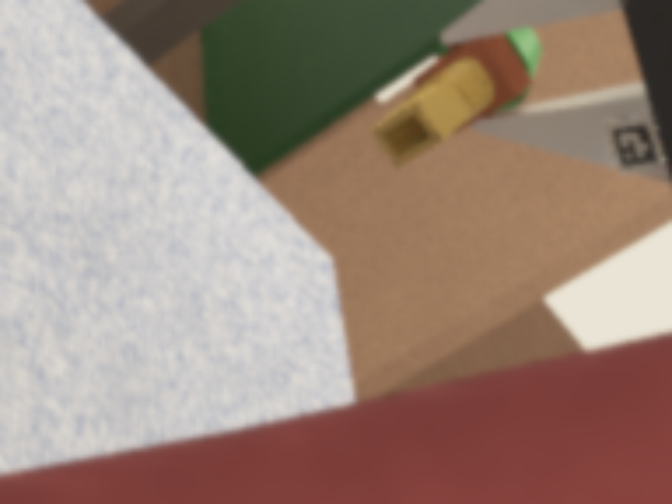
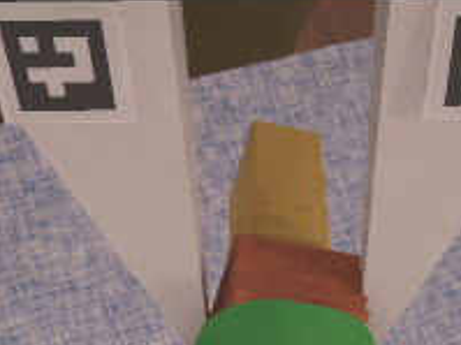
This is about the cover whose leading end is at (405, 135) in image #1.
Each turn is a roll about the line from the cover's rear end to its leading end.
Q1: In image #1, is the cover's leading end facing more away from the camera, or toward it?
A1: toward
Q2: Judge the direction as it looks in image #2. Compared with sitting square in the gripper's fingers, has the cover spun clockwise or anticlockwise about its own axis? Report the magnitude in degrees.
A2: 16.1 deg clockwise
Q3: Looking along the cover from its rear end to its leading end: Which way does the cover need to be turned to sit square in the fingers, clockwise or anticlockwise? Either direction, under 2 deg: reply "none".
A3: anticlockwise
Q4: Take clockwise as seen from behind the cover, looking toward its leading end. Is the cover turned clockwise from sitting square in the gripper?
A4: yes
